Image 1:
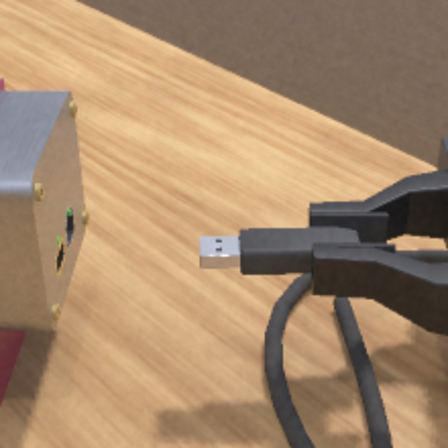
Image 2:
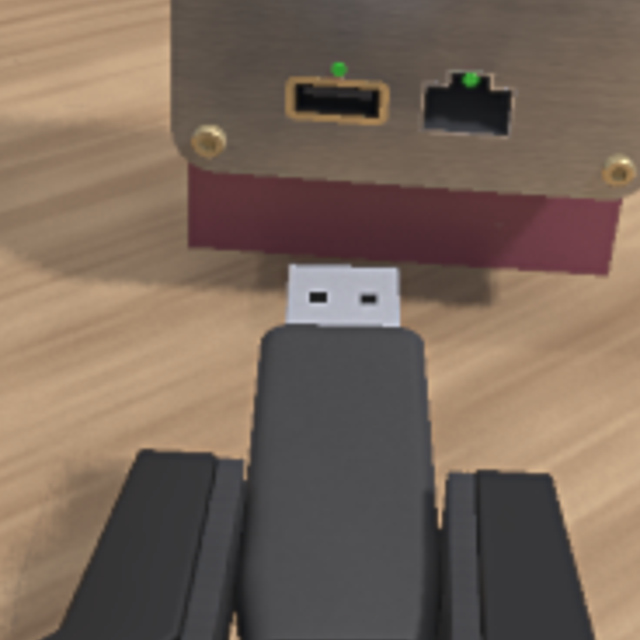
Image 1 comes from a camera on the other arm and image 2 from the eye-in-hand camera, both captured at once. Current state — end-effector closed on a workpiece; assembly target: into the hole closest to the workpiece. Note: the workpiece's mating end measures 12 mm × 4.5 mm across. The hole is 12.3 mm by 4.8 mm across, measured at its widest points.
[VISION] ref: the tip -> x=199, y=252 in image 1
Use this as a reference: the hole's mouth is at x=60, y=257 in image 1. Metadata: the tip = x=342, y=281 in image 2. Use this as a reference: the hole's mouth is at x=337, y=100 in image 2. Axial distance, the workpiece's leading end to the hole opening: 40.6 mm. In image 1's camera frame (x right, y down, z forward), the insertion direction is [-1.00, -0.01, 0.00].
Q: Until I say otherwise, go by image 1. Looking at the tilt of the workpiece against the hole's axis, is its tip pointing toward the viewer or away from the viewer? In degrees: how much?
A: Toward, 3 deg
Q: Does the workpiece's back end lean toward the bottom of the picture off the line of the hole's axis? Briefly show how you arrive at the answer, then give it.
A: Tip at x=199, y=252
30 mm back along its center line: x=300, y=250
If it were straight, that would be at x=300, y=253
The difference has a component of 2.9 px toward the top of the picture
At about 3.44 px/mm, that's 2.9 / 3.44 = 0.8 mm
Its back end leans asin(0.8 / 30) = 2° that way, so its tip points toward the bottom of the picture
Answer: No
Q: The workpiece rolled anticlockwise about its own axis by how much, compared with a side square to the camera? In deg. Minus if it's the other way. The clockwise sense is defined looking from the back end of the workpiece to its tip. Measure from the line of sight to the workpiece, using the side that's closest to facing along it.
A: 28
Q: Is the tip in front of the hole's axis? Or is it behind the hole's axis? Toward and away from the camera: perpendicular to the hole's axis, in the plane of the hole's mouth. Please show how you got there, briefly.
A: Image 1: tip at x=199, y=252, hole at x=60, y=257
Image 2: tip at x=342, y=281, hole at x=337, y=100
Let g be the gap along the axis, d the offset away from image 1's camera, and s the offset downward in image 1
s ≈ -1.7 mm
In image 1 it looks 40.4 mm out along the axis: 0.98 g + 0.19 d = 40.4
In image 2 it looks 3.4 mm across the axis (right is positive): 0.91 d - 0.41 s = 3.4
Solving: g = 40.6 mm, d = 3.0 mm
Answer: Behind
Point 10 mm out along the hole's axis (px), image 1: x=94, y=257
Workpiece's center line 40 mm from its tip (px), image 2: x=339, y=591
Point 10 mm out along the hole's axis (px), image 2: x=331, y=137
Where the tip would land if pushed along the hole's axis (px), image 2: x=361, y=101
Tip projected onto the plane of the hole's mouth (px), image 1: x=62, y=251
